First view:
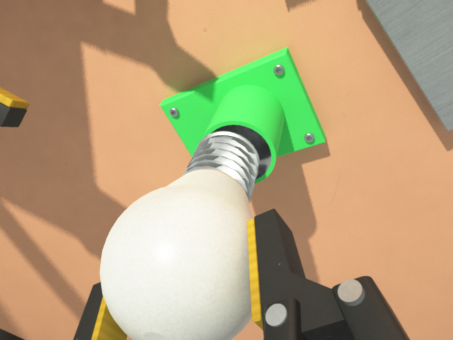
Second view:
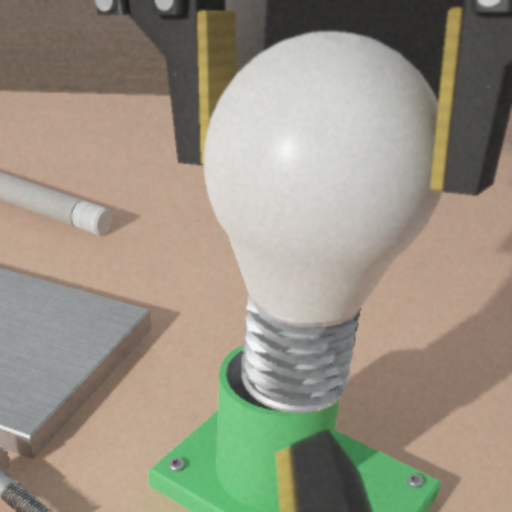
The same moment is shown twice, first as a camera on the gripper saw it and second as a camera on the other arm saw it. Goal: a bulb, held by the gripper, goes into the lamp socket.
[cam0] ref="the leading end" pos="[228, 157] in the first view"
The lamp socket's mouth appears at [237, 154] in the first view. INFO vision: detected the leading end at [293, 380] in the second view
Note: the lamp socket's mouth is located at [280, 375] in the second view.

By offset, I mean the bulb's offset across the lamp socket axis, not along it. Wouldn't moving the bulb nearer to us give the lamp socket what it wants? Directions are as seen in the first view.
Yes
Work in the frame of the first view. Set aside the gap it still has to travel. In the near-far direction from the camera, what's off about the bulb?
It's too far from the camera.
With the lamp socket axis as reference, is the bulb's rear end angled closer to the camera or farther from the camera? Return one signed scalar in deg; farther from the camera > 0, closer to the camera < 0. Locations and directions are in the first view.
1.1
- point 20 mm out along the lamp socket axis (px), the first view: [226, 186]
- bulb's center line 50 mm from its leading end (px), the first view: [190, 252]
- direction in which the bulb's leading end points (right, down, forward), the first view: [0.23, -0.59, 0.78]
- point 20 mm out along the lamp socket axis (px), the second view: [287, 306]
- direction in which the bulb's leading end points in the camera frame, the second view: [-0.05, 0.79, 0.62]
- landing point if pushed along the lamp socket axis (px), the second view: [293, 381]
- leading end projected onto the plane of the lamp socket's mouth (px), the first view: [228, 157]
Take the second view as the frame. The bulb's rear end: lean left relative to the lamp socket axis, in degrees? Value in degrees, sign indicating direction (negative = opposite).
-1.1
